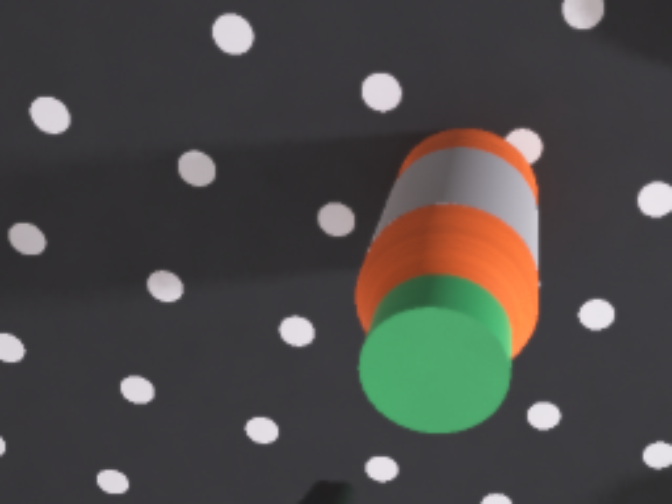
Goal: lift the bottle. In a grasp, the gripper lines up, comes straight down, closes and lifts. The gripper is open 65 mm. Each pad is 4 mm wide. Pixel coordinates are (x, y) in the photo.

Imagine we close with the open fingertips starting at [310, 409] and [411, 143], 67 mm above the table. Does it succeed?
No.
